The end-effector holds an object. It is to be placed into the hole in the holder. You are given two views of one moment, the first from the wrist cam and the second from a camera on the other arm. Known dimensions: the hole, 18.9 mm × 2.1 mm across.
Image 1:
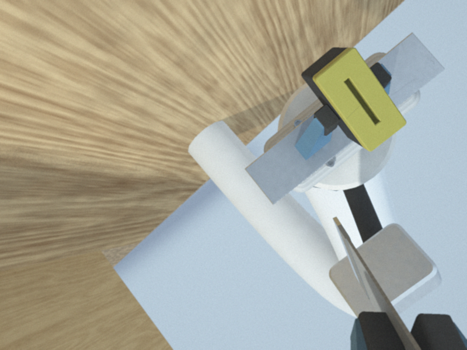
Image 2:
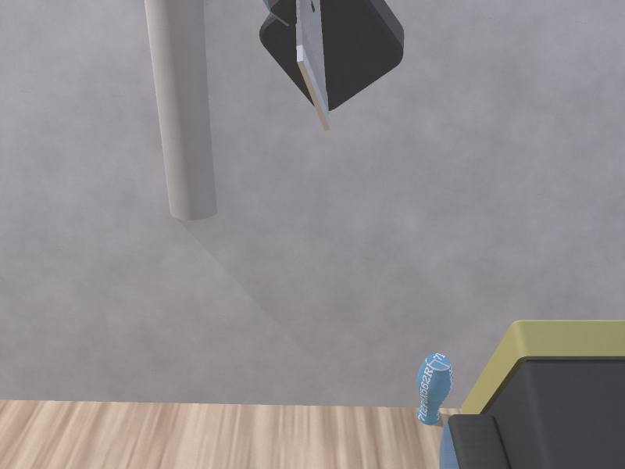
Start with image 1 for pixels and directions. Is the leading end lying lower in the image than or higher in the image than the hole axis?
Lower
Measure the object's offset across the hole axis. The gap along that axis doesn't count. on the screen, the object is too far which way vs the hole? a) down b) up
a
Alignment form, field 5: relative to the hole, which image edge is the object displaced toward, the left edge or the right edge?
Left edge
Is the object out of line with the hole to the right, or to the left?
left
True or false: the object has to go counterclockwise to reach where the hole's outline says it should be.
True.
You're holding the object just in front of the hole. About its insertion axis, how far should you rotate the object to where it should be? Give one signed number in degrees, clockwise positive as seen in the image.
-16°
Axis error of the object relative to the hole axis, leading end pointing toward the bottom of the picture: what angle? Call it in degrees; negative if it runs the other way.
-4
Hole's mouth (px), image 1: (362, 101)
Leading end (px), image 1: (346, 246)
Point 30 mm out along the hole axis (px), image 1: (402, 115)
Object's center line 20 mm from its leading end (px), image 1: (376, 297)
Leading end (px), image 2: (314, 98)
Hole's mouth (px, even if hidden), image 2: (536, 369)
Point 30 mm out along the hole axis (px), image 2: (499, 210)
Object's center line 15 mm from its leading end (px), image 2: (311, 43)
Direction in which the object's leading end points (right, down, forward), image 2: [0.05, 0.85, -0.53]
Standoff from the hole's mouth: 48 mm
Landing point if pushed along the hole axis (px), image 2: (312, 338)
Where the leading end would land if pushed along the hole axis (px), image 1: (303, 185)
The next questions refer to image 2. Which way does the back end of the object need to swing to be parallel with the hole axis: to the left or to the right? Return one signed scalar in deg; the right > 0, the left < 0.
2
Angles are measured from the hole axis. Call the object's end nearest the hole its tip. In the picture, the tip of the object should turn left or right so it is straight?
left
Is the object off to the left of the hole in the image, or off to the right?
It's off to the left.
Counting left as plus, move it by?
-31 mm
